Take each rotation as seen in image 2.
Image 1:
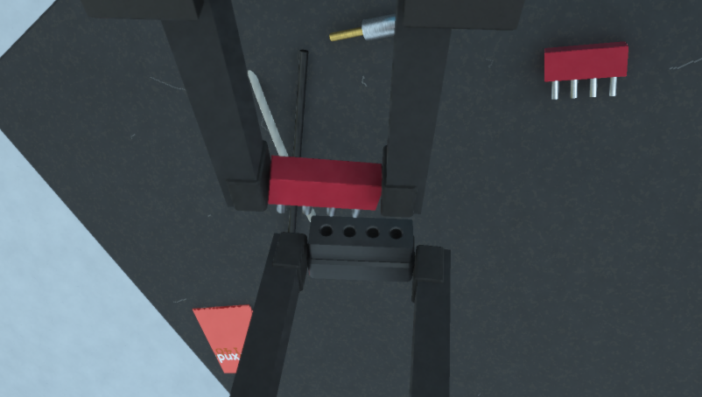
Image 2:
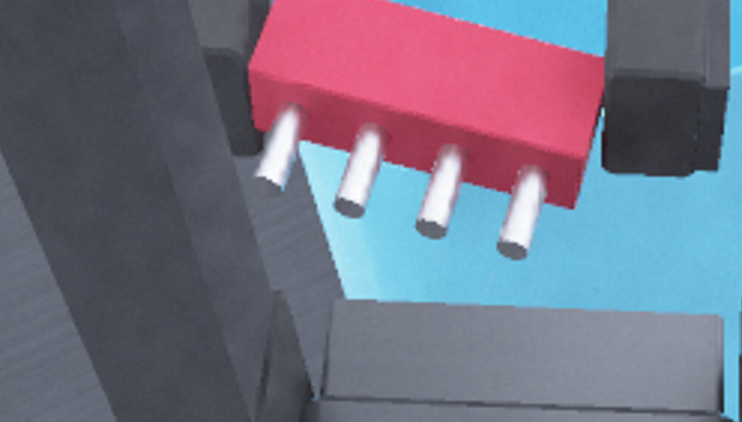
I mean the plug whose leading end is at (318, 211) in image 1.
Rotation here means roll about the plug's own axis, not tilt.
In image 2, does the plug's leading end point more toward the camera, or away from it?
toward
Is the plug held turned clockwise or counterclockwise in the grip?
clockwise
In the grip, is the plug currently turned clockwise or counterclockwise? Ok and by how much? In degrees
clockwise, 6°
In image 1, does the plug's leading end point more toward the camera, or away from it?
away
